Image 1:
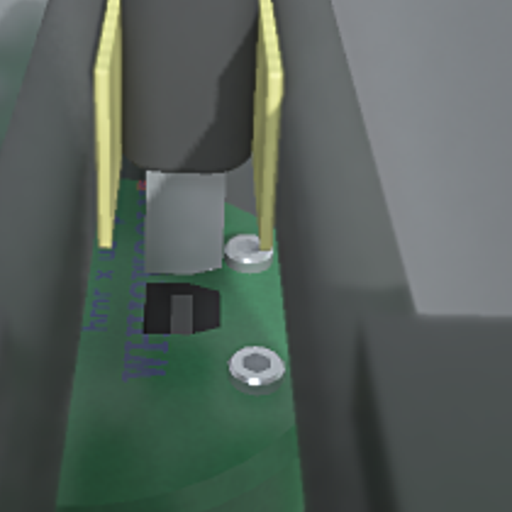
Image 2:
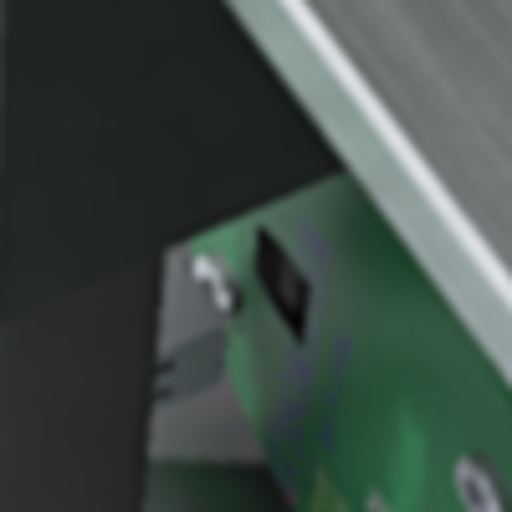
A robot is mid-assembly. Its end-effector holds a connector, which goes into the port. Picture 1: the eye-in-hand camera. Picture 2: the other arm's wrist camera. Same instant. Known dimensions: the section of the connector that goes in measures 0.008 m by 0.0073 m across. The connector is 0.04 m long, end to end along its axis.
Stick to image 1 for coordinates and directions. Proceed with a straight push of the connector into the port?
Yes. It's lined up and straight, so slide it straight in.
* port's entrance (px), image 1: [182, 308]
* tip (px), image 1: [184, 251]
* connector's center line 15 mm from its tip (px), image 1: [187, 116]
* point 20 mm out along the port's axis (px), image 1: [185, 132]
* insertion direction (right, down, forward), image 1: [-0.01, 0.91, 0.41]
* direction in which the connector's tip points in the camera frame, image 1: [-0.02, 0.91, 0.41]
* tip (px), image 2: [203, 315]
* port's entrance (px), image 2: [280, 281]
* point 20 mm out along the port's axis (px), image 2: [50, 386]
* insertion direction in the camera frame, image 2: [0.86, -0.33, 0.39]
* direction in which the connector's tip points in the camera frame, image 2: [0.86, -0.33, 0.39]
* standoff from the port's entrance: 7 mm
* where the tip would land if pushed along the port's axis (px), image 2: [280, 279]
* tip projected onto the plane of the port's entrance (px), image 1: [183, 308]
